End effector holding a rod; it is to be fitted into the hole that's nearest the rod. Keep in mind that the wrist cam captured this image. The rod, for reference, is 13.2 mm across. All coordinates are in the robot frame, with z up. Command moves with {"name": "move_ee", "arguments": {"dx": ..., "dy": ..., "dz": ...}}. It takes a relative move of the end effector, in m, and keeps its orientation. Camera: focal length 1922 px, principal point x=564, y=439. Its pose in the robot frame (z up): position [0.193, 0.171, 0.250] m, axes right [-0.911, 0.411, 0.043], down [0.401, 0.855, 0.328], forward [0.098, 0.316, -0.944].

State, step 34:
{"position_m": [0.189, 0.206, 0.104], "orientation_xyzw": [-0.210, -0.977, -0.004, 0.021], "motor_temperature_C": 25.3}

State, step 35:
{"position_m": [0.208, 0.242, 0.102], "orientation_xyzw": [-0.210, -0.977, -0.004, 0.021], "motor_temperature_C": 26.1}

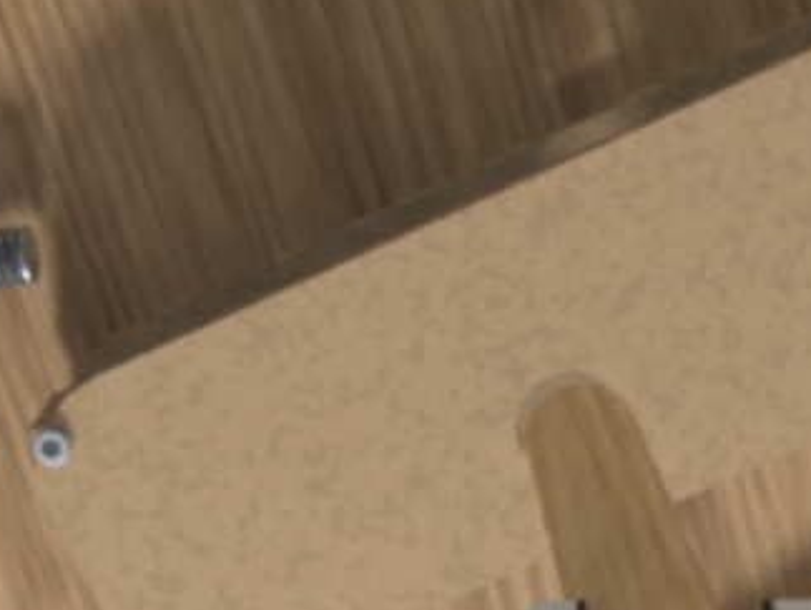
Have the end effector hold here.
{"name": "move_ee", "arguments": {"dx": 0.000, "dy": 0.000, "dz": 0.000}}
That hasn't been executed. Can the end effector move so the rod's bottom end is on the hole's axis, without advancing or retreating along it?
{"name": "move_ee", "arguments": {"dx": 0.003, "dy": 0.005, "dz": 0.000}}
